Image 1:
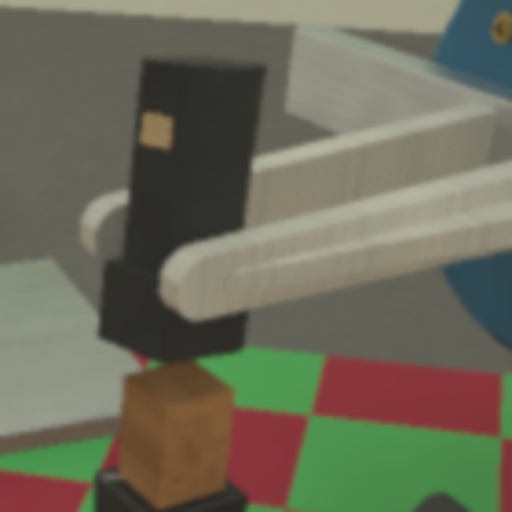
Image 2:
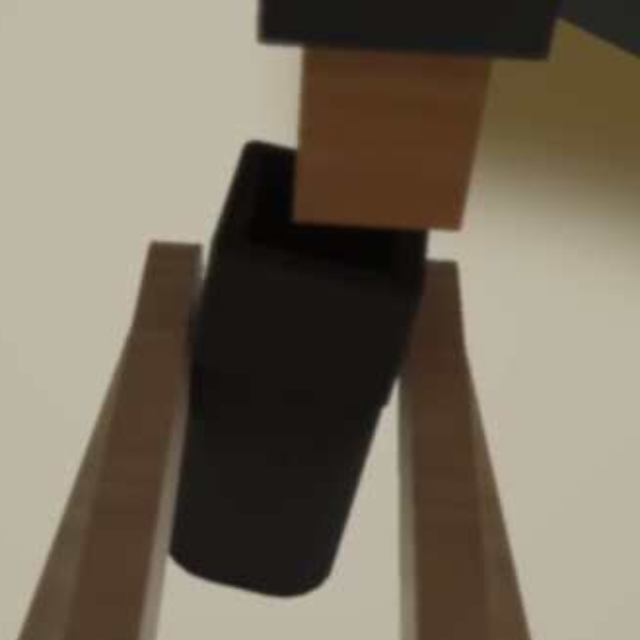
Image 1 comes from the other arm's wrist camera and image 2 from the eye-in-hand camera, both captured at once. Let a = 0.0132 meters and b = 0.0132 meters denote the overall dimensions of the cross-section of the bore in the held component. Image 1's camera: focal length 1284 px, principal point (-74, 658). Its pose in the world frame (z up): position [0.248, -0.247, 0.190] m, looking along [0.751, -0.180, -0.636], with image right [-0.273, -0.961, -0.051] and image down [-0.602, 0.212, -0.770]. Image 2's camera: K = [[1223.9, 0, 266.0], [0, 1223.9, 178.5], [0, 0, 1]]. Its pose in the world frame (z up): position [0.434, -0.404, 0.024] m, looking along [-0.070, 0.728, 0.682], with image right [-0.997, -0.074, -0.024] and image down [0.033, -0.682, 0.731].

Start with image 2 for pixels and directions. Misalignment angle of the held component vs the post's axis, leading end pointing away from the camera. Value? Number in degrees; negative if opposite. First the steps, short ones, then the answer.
Leading end at (328, 211)
30 mm back along its center line: (268, 455)
If it were straight, that would be at (311, 425)
The difference has a component of 38.6 px closer to the camera
At about 8.48 px/mm, that's 38.6 / 8.48 = 4.6 mm
Its back end leans asin(4.6 / 30) = 9° that way, so its leading end points farther from the camera
Final answer: 9

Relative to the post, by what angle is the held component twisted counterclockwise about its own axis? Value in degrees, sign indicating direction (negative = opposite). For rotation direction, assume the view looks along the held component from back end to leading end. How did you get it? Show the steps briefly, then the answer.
Across its leading end, its midline runs from (228, 188) to (429, 235)
Matched to the post, that would run from (226, 194) to (429, 228)
So it's rolled about 6° counterclockwise
Final answer: 6

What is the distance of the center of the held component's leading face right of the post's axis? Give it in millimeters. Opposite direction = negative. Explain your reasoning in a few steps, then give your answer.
Leading end at (328, 211), post at (376, 170)
Gap along the axis ≈ 4.9 mm
Pushed straight on, it lands at (332, 168)
Its miss has a component of 44.6 px left
Scale that way ≈ 12.42 px/mm
Offset = 44.6 / 12.42 = 3.6 mm
Final answer: -3.6

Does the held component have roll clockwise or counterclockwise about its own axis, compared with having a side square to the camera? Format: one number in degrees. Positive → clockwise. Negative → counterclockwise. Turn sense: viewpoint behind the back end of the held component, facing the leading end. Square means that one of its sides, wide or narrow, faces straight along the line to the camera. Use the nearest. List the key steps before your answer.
Across its leading end, its midline runs from (228, 188) to (429, 235)
Square to the camera, that would run from (228, 187) to (429, 236)
So it's rolled about 1° clockwise
Final answer: 1

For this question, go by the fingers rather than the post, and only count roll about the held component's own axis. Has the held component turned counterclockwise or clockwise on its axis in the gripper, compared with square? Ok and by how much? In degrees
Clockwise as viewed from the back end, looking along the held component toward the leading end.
counterclockwise, 6°
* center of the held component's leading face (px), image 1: (169, 345)
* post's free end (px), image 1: (178, 382)
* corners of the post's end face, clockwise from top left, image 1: (122, 375), (190, 357), (235, 389), (165, 409)
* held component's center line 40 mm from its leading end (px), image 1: (202, 71)
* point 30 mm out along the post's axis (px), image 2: (350, 396)
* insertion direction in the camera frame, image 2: [0.02, -0.73, -0.68]
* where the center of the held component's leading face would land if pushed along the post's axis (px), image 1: (167, 373)
